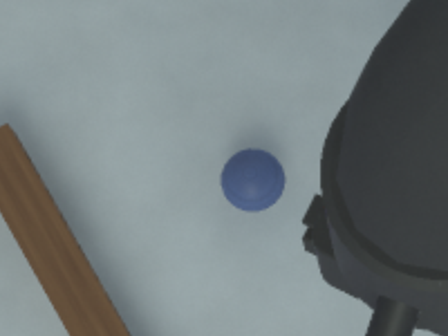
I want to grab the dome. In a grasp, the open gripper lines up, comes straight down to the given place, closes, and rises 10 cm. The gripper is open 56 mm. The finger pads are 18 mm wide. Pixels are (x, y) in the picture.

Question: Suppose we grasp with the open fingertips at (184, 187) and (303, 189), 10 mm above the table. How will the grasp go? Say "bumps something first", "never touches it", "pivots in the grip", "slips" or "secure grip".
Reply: slips
